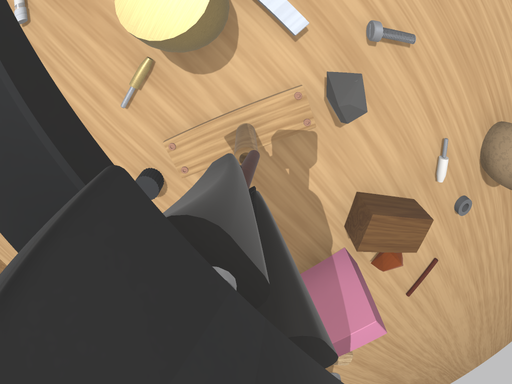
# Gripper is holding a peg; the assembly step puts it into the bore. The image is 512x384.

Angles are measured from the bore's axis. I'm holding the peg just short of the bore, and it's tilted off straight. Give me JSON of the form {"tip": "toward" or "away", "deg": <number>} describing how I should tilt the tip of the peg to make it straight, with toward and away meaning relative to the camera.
{"tip": "toward", "deg": 11}
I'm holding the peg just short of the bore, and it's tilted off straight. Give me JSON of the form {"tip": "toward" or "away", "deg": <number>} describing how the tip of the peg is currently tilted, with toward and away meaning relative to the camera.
{"tip": "away", "deg": 11}
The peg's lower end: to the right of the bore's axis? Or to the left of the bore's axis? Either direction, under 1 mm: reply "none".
right
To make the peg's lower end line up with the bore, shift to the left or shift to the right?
left
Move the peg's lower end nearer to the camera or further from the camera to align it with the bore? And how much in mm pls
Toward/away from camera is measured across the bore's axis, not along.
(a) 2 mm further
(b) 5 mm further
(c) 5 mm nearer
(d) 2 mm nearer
a
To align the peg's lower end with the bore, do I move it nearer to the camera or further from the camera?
further
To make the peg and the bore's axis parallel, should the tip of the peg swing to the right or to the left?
left
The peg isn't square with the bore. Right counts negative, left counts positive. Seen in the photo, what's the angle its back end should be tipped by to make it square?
-6°
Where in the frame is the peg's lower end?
[253, 155]
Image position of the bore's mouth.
[246, 159]
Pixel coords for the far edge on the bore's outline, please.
[246, 165]
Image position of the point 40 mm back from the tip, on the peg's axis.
[245, 174]
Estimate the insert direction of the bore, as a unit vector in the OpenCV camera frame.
[-0.04, -0.48, 0.88]
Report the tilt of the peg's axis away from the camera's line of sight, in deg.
11°
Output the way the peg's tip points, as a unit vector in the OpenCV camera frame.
[0.07, -0.30, 0.95]
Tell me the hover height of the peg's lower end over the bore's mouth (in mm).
1 mm
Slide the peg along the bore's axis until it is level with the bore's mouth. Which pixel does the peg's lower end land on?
[253, 155]
